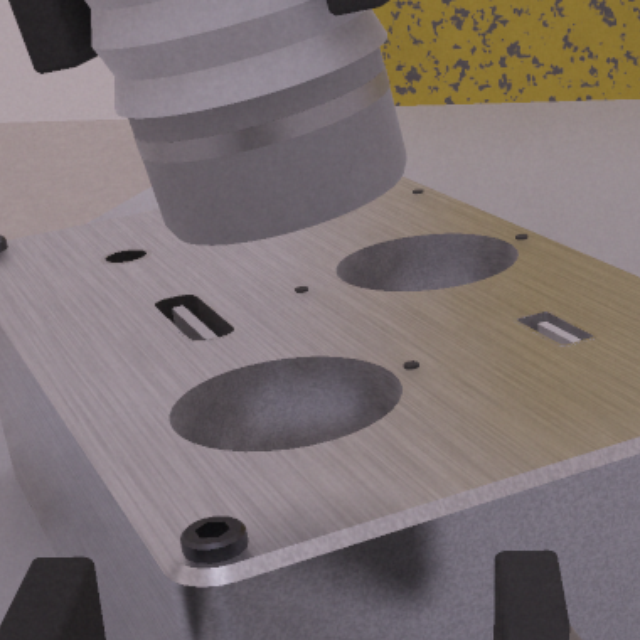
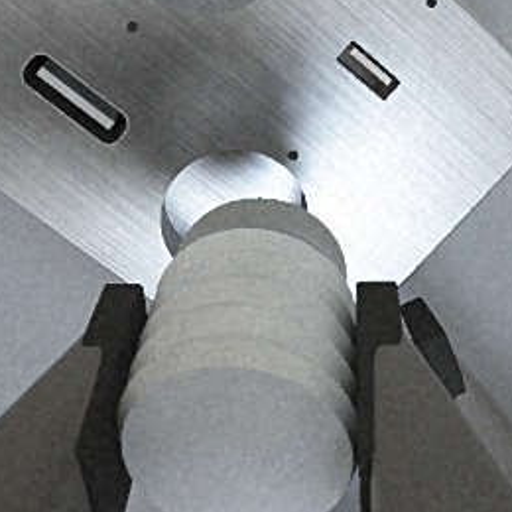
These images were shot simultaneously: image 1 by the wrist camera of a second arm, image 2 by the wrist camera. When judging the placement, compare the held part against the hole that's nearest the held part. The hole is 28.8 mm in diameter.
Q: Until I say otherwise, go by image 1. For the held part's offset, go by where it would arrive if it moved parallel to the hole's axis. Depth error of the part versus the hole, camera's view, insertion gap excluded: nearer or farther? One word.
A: nearer

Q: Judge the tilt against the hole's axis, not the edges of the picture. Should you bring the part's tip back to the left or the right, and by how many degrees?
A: The left, 9°

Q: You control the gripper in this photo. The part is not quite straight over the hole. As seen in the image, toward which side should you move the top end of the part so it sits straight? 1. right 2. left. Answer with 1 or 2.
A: 1

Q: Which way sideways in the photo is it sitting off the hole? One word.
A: right

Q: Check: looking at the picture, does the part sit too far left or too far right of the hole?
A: Too far right
